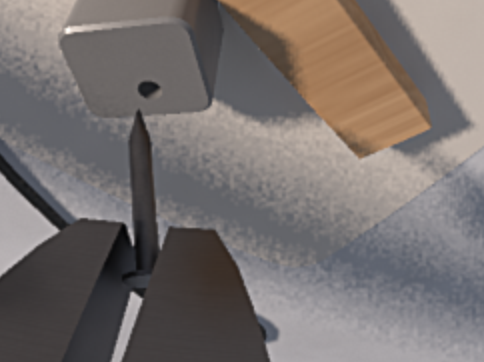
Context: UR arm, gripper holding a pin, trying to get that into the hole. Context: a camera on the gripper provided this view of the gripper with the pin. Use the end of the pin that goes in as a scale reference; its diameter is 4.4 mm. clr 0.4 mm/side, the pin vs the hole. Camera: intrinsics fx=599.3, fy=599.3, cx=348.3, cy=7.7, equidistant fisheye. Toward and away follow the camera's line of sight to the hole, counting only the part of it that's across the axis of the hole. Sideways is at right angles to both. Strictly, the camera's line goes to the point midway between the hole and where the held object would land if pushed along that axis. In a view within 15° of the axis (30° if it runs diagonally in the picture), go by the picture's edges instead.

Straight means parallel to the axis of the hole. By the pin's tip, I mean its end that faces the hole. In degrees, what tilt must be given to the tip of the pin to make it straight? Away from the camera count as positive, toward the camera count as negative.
+13°

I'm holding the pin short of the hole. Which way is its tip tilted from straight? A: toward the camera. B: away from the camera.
A

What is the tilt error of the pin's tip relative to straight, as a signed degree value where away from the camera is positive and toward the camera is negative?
-13°

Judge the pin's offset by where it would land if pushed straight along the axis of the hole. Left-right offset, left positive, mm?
1.1 mm

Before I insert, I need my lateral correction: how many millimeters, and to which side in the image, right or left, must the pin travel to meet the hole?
1.1 mm, right

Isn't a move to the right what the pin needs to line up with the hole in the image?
Yes

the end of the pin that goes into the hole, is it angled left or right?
left

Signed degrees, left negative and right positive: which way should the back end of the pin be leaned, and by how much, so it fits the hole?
-15°

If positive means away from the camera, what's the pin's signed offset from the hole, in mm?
-2.4 mm
